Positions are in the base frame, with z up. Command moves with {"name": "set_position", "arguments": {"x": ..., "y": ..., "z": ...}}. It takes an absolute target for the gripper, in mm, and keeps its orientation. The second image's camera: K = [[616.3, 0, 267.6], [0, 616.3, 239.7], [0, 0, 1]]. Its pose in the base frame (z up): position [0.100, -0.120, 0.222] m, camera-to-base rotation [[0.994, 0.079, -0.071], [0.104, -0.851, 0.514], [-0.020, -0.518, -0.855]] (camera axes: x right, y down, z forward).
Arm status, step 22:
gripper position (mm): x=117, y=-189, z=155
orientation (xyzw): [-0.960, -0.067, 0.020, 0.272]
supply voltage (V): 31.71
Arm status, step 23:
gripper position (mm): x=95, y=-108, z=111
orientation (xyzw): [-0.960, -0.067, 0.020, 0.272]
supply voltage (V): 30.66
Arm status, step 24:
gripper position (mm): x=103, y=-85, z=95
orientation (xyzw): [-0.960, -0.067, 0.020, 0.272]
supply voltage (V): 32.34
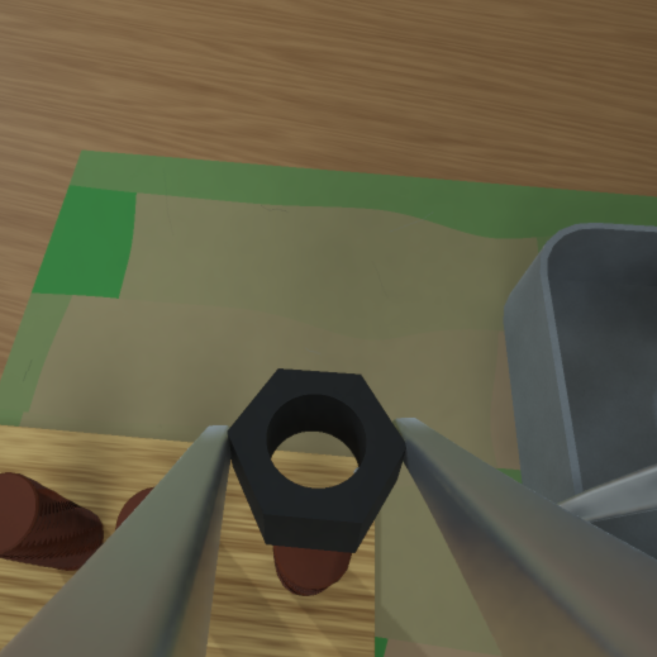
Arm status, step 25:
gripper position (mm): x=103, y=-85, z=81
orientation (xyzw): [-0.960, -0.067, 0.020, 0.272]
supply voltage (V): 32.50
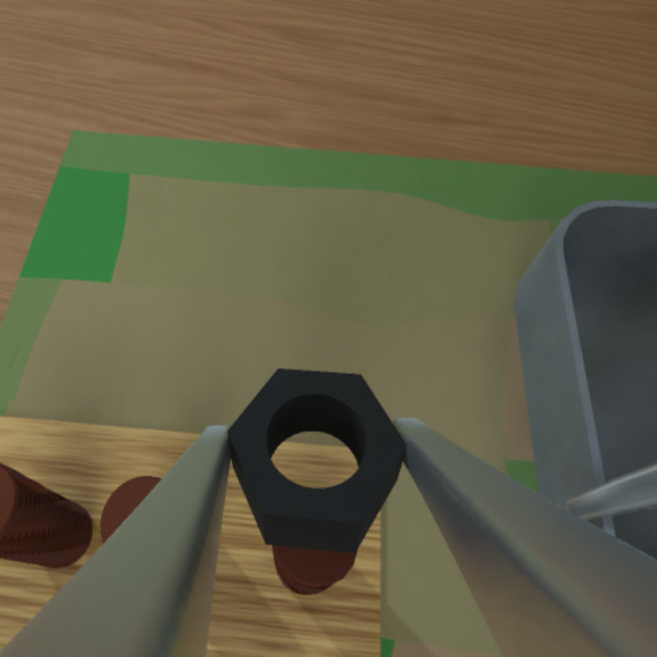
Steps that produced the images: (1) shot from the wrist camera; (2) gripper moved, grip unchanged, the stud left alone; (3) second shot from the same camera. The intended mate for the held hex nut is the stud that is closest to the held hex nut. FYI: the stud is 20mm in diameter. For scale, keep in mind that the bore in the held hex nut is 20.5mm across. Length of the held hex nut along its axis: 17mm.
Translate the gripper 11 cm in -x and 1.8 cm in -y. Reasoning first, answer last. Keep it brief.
Now at x=103, y=-85, z=81
Move by x=-110, y=-18, z=0
x: 103 - 110 = -7
y: -85 - 18 = -103
z: 81 + 0 = 81
Answer: {"name": "set_position", "arguments": {"x": -7, "y": -103, "z": 81}}
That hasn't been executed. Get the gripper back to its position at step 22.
{"name": "set_position", "arguments": {"x": 117, "y": -189, "z": 155}}
